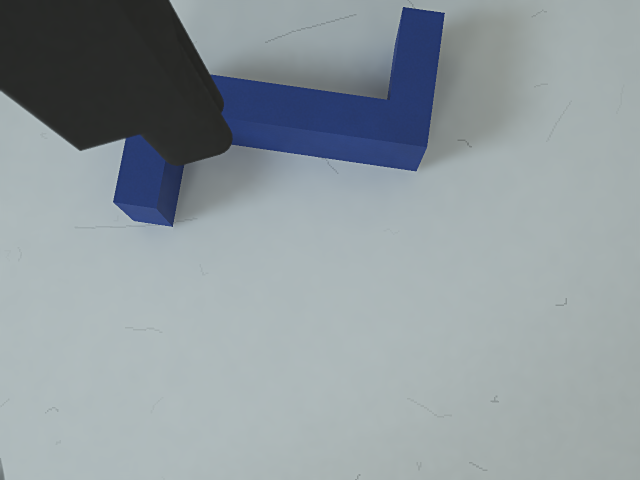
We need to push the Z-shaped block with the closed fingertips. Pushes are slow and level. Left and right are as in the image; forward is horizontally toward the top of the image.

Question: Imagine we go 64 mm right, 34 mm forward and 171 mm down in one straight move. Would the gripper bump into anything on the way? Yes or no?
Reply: Yes
